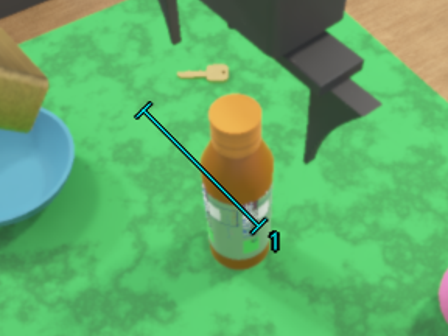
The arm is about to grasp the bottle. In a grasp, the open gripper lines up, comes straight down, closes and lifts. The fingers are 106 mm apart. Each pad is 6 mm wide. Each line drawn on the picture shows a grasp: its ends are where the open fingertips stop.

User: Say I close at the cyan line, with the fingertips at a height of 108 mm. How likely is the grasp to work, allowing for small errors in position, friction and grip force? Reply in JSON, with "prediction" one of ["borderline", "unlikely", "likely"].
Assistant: {"prediction": "unlikely"}
